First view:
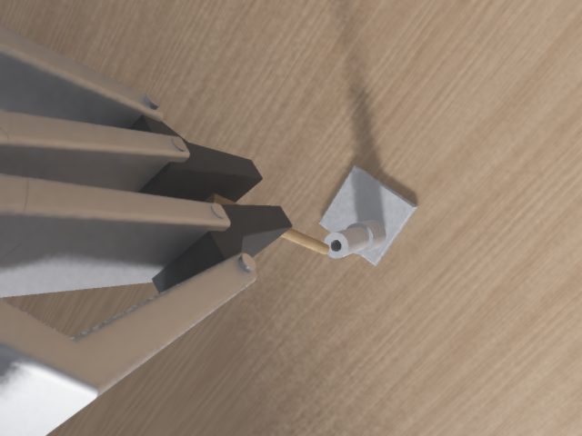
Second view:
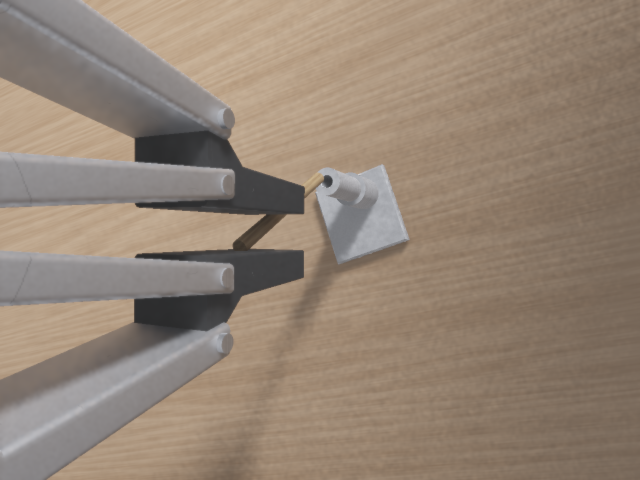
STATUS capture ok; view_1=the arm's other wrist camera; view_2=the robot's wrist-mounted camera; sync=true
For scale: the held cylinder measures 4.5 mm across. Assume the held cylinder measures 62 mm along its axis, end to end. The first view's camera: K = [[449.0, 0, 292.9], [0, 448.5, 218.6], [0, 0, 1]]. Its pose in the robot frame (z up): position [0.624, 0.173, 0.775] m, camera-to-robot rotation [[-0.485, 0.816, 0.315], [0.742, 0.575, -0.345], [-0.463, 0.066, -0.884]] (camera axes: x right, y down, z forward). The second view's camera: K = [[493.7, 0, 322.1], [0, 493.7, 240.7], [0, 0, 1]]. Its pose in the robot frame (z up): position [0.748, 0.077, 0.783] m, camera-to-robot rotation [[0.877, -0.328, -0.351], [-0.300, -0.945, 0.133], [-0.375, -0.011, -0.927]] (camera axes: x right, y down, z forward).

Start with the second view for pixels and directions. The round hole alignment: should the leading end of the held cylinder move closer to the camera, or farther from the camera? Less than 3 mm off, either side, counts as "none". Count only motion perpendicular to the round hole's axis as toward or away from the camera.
none

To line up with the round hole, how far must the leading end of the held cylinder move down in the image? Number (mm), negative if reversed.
0

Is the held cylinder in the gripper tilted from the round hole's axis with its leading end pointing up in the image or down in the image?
up
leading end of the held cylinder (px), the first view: [325, 249]
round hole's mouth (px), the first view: [335, 245]
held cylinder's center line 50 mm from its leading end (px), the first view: [237, 211]
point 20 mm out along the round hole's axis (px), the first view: [316, 251]
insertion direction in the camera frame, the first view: [0.46, -0.07, 0.88]
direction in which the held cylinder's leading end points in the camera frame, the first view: [0.64, 0.30, 0.71]
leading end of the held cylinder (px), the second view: [318, 178]
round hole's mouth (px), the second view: [326, 181]
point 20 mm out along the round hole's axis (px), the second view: [306, 174]
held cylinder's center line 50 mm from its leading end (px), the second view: [258, 230]
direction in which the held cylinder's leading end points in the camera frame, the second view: [0.36, -0.43, 0.83]
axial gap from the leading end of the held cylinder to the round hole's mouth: 10 mm
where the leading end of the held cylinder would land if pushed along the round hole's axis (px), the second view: [328, 181]
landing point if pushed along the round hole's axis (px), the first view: [334, 246]

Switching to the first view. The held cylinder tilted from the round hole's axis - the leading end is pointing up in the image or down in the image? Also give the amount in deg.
down, 25°
